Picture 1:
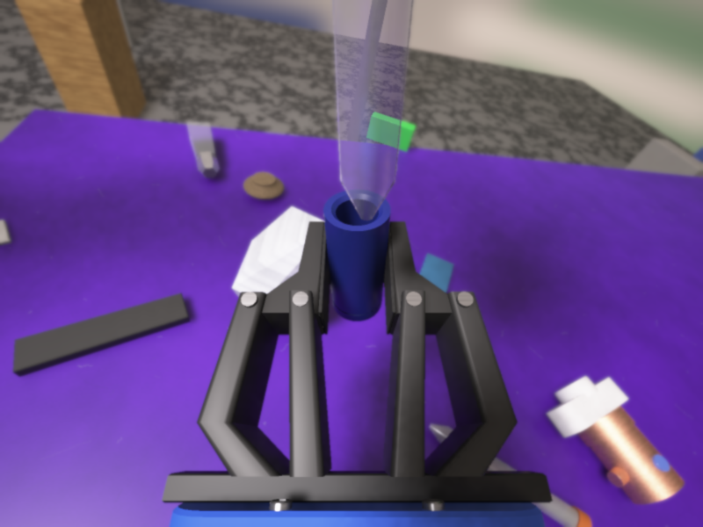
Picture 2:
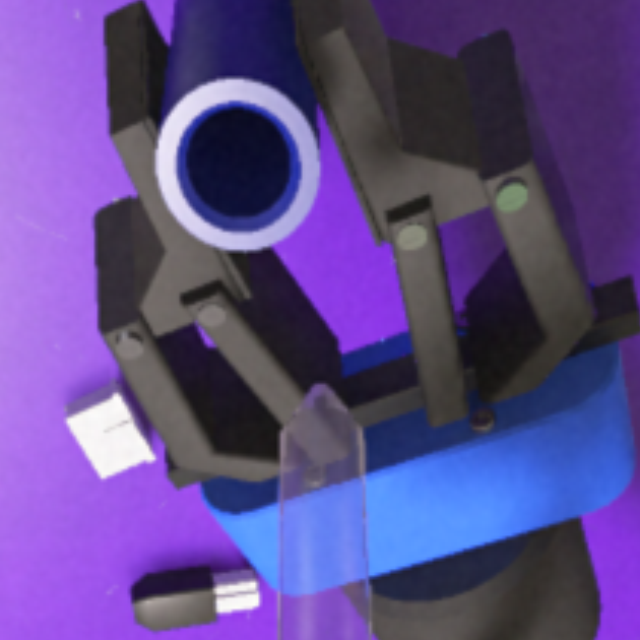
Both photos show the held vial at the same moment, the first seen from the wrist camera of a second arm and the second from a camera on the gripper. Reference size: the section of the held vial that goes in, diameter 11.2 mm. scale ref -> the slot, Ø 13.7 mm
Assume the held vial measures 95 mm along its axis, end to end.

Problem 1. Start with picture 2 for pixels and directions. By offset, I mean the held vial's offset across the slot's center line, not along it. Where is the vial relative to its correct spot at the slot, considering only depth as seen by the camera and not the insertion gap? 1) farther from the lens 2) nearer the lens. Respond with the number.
1
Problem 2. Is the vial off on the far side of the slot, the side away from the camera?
Yes
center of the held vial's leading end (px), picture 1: (366, 216)
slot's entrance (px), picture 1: (357, 208)
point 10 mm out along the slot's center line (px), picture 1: (357, 181)
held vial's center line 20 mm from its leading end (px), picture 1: (369, 129)
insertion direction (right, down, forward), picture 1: [0.00, 0.68, 0.73]
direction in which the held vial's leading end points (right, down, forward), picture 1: [0.00, 0.68, 0.73]
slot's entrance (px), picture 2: (238, 170)
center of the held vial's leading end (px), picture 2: (320, 392)
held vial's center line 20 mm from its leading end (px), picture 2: (322, 493)
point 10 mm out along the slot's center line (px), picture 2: (236, 215)
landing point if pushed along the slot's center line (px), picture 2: (319, 321)
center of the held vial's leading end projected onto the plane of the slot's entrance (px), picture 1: (365, 264)
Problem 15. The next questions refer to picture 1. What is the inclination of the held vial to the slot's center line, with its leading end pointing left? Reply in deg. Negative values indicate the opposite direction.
0
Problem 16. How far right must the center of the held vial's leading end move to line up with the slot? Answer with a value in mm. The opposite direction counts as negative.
-2.5
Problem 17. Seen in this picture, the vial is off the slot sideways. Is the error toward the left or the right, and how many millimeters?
Toward the right, 2.5 mm
